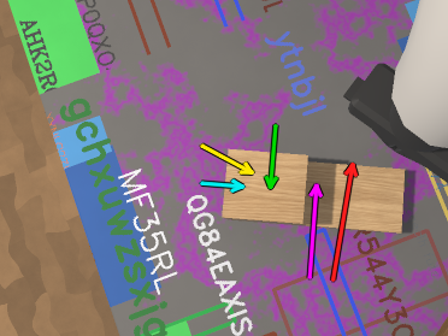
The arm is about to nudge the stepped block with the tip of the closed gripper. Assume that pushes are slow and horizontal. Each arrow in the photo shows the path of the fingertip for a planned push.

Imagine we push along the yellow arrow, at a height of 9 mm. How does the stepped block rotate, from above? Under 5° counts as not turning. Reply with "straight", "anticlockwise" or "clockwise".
straight

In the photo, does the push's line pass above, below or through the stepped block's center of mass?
Through it

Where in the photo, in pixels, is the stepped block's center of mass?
(293, 191)

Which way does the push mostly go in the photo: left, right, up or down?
right

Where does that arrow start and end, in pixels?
From (202, 145) to (251, 172)
